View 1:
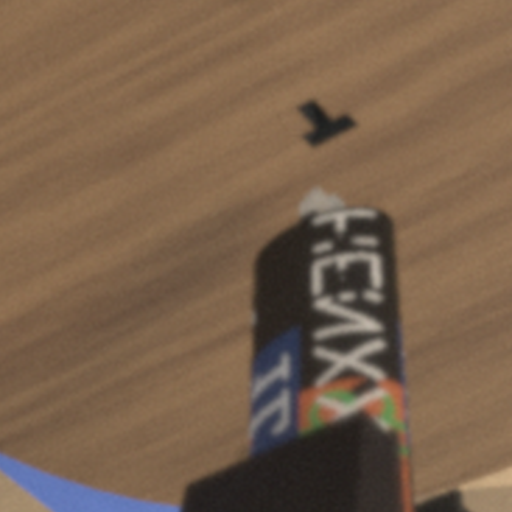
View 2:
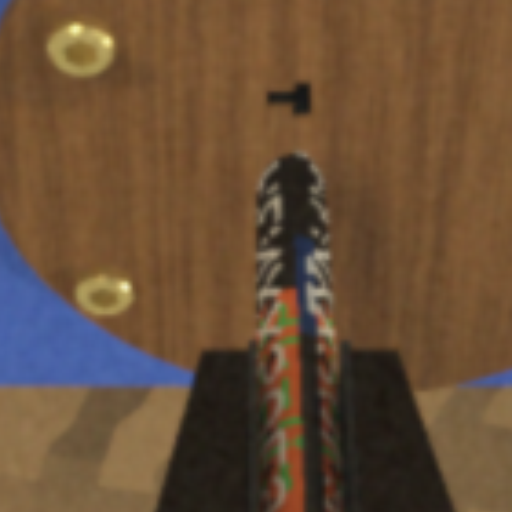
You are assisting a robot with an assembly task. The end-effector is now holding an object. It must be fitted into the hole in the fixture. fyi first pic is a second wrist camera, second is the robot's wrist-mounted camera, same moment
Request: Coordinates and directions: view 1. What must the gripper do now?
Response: It's lined up and straight, so guide it straight in.
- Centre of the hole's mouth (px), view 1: (320, 120)
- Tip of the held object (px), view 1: (322, 196)
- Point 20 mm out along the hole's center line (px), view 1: (324, 313)
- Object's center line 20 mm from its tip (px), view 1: (327, 413)
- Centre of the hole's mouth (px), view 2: (288, 98)
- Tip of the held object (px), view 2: (290, 158)
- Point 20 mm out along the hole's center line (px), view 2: (292, 250)
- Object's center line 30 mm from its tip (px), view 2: (298, 434)
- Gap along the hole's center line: 8.5 mm
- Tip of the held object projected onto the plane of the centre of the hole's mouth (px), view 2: (288, 98)
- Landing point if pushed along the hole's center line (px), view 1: (320, 120)
